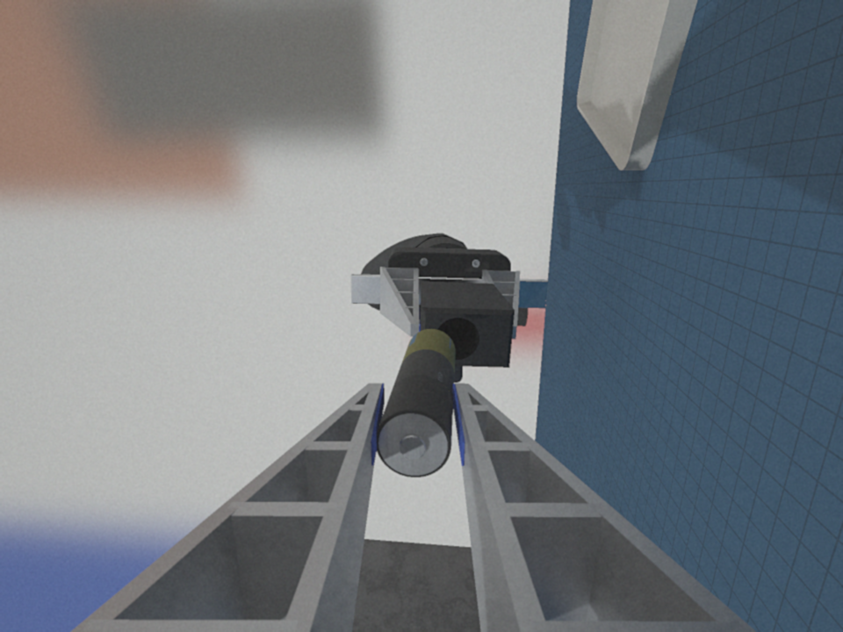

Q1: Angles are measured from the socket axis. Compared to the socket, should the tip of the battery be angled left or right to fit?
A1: Left.
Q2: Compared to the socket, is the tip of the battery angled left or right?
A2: Right.
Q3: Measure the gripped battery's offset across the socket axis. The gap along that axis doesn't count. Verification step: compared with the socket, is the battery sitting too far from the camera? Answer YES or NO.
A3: NO
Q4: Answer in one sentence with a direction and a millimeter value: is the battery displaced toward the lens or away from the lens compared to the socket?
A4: It is displaced 4.2 mm toward the lens.
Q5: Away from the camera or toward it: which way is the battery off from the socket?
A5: toward
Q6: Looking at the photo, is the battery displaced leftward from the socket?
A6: Yes
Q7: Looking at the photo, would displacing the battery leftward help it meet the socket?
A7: No
